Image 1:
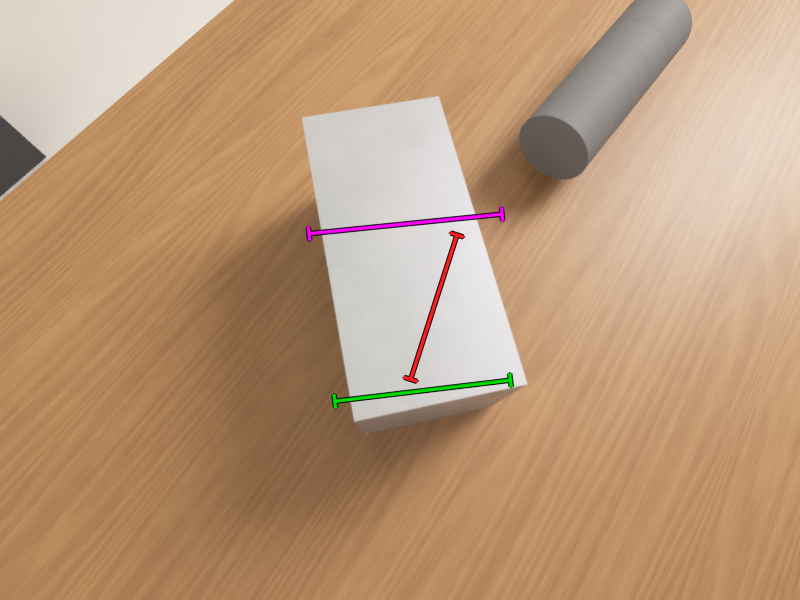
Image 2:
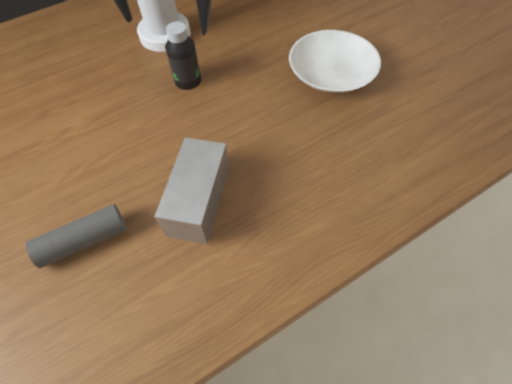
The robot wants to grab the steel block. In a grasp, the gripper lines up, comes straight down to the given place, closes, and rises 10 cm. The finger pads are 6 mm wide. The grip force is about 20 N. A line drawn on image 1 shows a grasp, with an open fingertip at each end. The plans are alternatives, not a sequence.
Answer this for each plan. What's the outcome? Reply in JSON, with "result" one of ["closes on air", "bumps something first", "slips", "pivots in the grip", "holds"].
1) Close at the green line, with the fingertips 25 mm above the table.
{"result": "pivots in the grip"}
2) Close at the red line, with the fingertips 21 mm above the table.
{"result": "bumps something first"}
